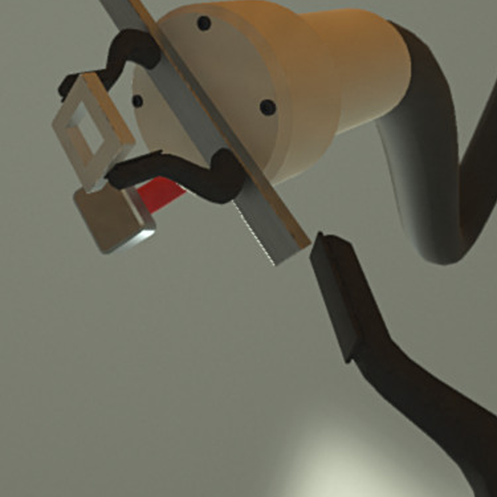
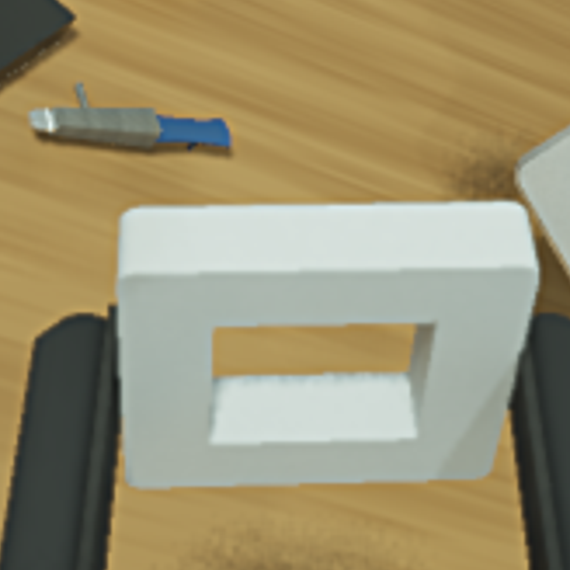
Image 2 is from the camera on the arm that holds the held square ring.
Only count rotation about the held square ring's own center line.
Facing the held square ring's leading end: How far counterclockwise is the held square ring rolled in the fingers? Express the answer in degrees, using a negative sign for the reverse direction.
3
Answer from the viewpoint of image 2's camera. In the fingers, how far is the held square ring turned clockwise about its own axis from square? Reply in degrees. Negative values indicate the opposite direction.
3
